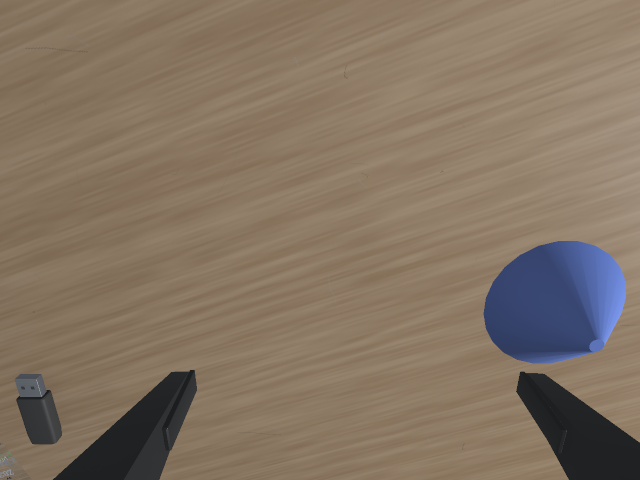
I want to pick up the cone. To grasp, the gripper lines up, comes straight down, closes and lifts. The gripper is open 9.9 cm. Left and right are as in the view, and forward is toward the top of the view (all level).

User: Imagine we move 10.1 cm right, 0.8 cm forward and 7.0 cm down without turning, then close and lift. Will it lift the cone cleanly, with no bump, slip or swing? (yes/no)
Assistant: no

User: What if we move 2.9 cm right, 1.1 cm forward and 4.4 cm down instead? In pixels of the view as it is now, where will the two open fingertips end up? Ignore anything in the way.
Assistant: (298, 285) and (547, 285)

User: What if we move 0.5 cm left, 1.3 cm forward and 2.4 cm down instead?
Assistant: (199, 304) and (479, 305)

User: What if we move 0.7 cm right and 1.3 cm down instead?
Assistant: (227, 354) and (521, 355)

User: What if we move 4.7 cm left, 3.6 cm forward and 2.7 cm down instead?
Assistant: (72, 239) and (361, 240)

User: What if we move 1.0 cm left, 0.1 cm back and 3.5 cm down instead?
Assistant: (197, 320) and (450, 321)
